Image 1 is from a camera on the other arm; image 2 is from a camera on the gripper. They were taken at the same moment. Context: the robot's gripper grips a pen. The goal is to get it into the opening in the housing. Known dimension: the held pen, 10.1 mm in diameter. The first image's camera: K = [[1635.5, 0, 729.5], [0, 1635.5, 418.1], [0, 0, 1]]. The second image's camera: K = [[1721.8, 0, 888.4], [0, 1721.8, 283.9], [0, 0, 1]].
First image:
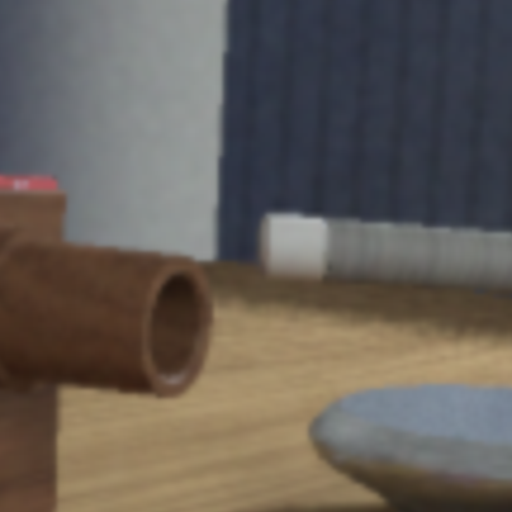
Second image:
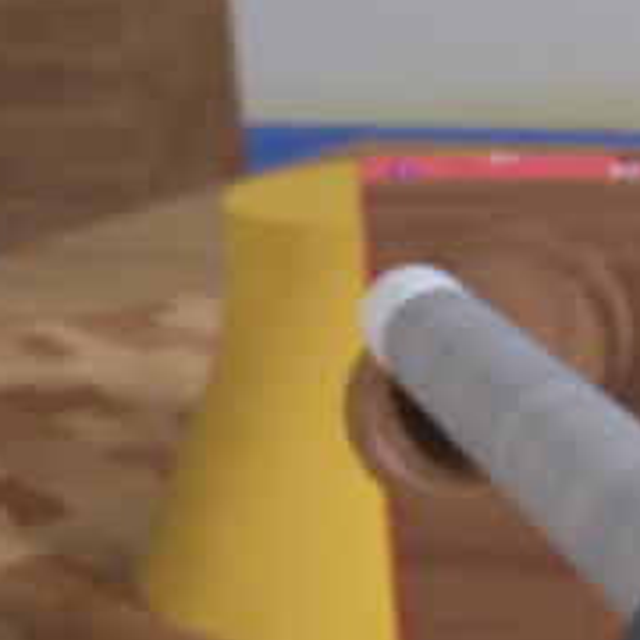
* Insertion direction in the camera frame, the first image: [-0.98, -0.12, 0.15]
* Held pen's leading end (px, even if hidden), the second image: (410, 315)
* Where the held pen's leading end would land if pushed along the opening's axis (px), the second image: (446, 282)
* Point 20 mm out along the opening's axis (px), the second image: (399, 483)
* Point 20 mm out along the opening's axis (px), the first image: (296, 340)
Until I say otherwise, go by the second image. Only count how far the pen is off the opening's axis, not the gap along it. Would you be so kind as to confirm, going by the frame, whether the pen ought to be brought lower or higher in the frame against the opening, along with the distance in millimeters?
Lower, 14 mm
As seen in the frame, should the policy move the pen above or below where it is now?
Below
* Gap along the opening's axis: 13 mm
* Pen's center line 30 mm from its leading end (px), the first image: (450, 259)
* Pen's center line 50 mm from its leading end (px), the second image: (589, 475)
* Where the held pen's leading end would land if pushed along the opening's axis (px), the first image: (183, 237)
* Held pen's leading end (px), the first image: (260, 246)
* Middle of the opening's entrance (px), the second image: (453, 415)
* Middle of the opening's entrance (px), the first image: (178, 326)
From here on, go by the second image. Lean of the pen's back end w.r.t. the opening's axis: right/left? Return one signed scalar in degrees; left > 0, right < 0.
-29
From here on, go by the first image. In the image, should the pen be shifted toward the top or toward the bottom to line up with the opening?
Toward the bottom
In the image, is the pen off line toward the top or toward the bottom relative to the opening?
Toward the top
